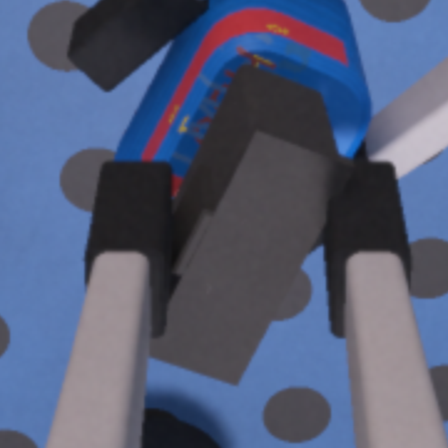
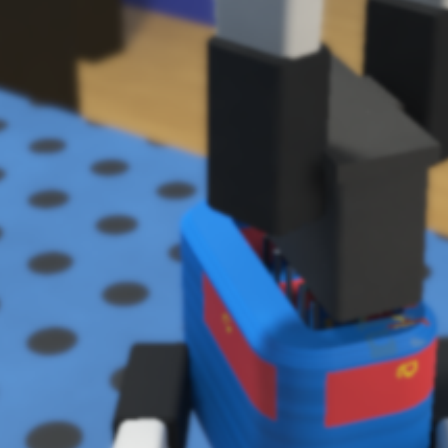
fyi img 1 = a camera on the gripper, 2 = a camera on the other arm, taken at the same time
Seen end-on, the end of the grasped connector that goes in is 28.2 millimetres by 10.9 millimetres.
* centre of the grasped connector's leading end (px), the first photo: (233, 175)
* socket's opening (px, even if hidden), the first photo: (233, 183)
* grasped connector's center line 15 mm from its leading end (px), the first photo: (243, 241)
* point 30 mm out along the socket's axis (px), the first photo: (241, 330)
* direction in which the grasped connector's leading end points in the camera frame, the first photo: [-0.08, -0.37, 0.92]
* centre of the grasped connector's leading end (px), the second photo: (328, 250)
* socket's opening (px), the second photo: (312, 261)
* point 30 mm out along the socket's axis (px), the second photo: (317, 18)
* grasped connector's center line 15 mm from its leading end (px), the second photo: (329, 134)
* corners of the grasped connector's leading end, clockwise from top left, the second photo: (242, 205), (322, 188), (426, 302), (335, 325)
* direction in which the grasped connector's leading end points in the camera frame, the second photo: [0.01, 0.88, 0.48]
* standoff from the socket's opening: 2.4 mm
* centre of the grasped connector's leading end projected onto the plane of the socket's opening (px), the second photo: (328, 268)
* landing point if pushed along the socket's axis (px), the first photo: (232, 165)

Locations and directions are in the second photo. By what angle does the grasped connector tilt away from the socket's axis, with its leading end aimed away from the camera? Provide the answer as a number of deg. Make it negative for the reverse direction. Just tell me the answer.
+3

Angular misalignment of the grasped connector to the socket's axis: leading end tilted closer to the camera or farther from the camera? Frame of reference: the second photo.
farther

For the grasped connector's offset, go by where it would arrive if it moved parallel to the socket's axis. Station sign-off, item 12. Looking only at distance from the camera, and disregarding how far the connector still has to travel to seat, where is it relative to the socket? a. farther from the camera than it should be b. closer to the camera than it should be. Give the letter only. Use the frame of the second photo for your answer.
b

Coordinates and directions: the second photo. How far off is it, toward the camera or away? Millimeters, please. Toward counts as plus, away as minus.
+1.5 mm

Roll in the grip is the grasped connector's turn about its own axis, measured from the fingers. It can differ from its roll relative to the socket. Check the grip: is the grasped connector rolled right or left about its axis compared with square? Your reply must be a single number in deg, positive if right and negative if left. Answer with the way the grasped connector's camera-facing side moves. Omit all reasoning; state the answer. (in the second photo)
-25

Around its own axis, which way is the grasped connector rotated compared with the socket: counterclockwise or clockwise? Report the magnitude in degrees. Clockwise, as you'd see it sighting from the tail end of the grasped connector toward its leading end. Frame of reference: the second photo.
counterclockwise, 2°

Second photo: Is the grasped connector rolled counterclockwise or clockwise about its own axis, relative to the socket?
counterclockwise
